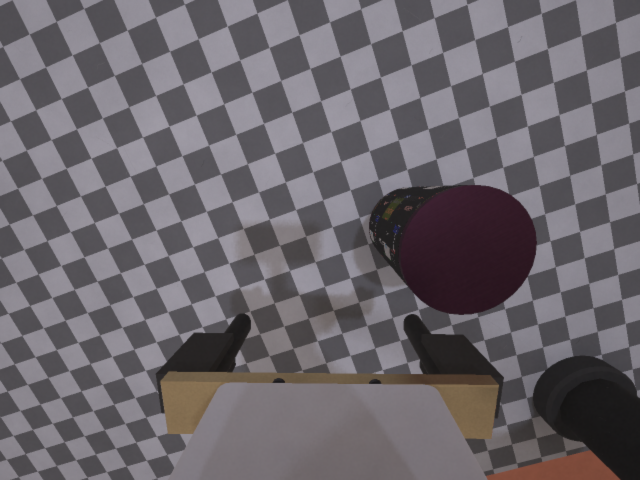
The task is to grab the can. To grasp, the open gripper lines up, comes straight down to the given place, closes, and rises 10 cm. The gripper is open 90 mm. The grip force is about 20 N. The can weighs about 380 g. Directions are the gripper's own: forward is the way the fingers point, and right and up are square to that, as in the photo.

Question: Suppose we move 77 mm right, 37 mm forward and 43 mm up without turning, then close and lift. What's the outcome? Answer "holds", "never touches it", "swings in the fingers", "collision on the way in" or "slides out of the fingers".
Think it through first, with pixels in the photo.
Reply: Open fingertips: [372, 240] and [503, 239]
Their height above the table: 74 mm
Way in: clear.
The fingers overlap it by 36 mm from their tips.
Width at the pads: 73 mm
Once gripped, the pads press on it head-on.
Weight: about 380 g
Center of mass: [429, 235], 1 mm horizontally from the middle of where it's gripped
The pads can hold that.
Answer: holds

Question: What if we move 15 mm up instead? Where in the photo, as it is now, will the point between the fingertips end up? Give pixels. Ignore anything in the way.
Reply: [326, 300]

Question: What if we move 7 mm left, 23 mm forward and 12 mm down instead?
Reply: [316, 322]
